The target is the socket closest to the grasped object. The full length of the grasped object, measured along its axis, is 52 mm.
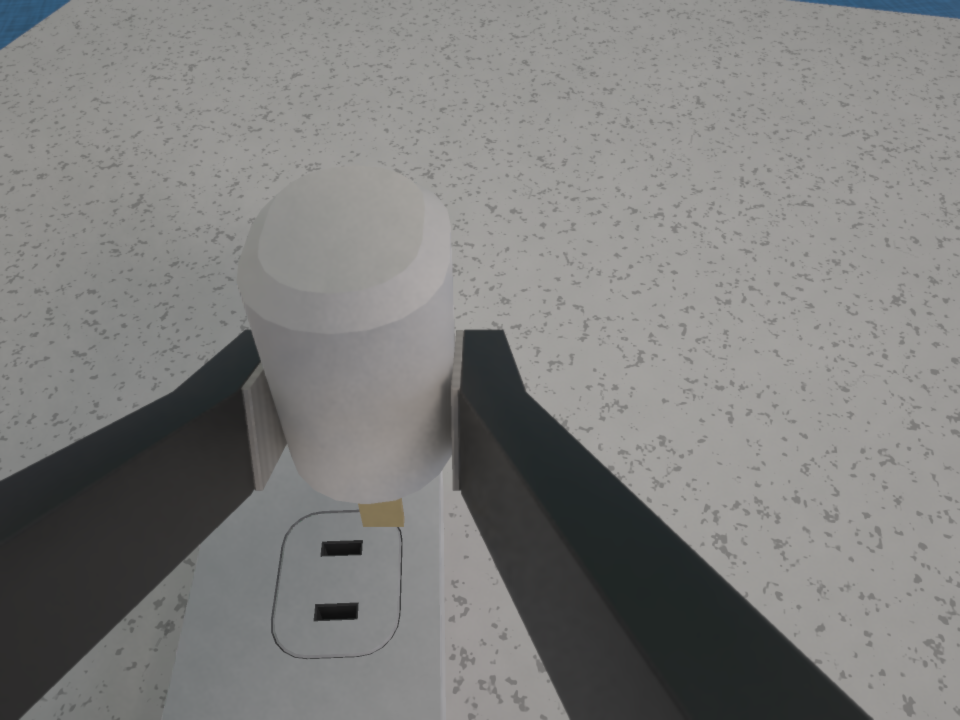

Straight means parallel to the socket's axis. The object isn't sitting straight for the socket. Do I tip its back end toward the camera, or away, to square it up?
Toward

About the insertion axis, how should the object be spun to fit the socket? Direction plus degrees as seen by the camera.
CCW 2°

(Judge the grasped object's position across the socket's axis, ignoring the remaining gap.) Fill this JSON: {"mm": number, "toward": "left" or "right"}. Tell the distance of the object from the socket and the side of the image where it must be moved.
{"mm": 12, "toward": "left"}
